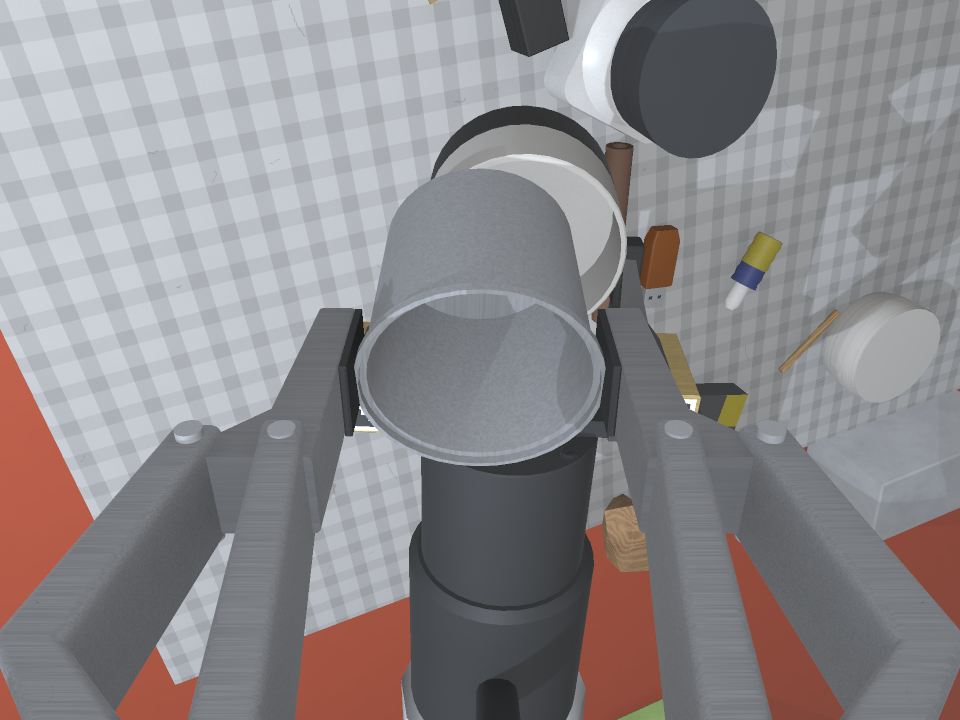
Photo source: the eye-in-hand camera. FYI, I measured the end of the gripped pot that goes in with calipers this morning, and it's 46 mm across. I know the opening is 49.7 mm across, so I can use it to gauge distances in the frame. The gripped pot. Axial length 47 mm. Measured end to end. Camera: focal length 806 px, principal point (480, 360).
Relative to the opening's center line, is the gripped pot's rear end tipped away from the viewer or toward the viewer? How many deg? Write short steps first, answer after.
Leading end at (479, 249)
30 mm back along its center line: (479, 330)
If it were straight, that would be at (476, 315)
The difference has a component of 15.7 px away from the viewer
At about 3.78 px/mm, that's 15.7 / 3.78 = 4.2 mm
Its rear end leans asin(4.2 / 30) = 8° that way, so its leading end points toward the viewer
Final answer: away, 8°
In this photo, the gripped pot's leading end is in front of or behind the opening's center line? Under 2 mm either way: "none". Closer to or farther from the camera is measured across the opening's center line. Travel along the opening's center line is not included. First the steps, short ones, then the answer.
Leading end at (479, 249), opening at (523, 253)
Gap along the axis ≈ 3.9 mm
Pushed straight in, it lands at (480, 242)
Its miss has a component of 11.0 px toward the viewer
Scale that way ≈ 3.5 px/mm
Offset = 11.0 / 3.5 = 3.1 mm
Final answer: in front
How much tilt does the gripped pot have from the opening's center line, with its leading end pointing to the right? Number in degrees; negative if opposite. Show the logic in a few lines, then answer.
Leading end at (479, 249)
30 mm back along its center line: (479, 330)
If it were straight, that would be at (476, 315)
The difference has a component of 2.7 px to the right
At about 4.53 px/mm, that's 2.7 / 4.53 = 0.6 mm
Its rear end leans asin(0.6 / 30) = 1° that way, so its leading end points to the left
Final answer: -1
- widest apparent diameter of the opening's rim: 195 px
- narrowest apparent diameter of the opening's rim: 172 px
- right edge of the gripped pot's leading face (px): (572, 248)
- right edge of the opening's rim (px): (620, 253)
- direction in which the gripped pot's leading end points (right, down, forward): [0.00, -0.70, 0.72]
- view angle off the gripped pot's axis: 36°
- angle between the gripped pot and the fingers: 14°
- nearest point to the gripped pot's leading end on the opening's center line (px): (523, 260)
